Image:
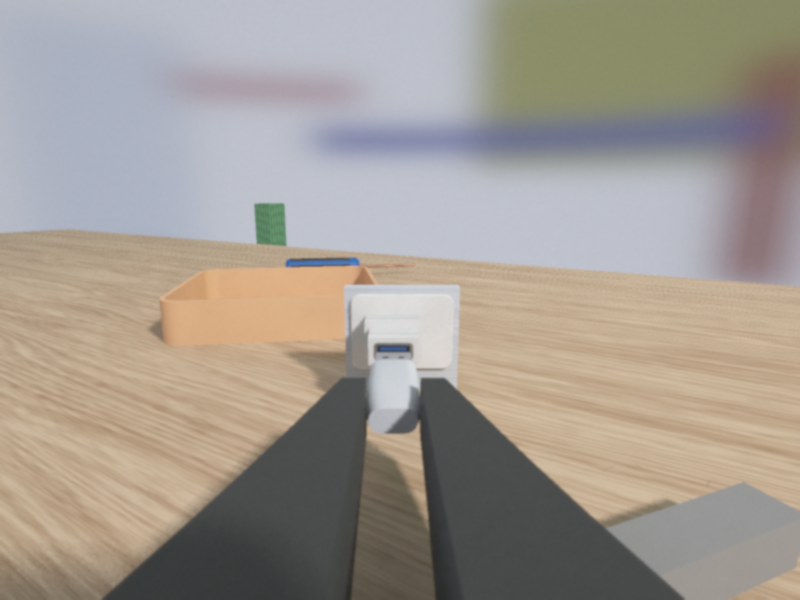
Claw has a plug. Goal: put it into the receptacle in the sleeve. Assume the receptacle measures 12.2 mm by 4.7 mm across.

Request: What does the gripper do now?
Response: It's lined up and straight, so push it straight in.
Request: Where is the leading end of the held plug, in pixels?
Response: (393, 358)
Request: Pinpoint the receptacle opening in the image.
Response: (393, 351)
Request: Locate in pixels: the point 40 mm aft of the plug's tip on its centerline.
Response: (393, 409)
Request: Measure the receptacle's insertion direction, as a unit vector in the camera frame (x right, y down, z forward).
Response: [0.00, -0.22, 0.98]
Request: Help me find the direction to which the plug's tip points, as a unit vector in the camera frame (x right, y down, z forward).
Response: [0.00, -0.22, 0.97]
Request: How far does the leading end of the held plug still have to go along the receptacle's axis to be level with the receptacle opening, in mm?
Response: 7 mm
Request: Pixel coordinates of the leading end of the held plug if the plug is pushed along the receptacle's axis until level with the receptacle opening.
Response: (393, 351)
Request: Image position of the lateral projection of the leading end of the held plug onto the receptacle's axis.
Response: (393, 358)
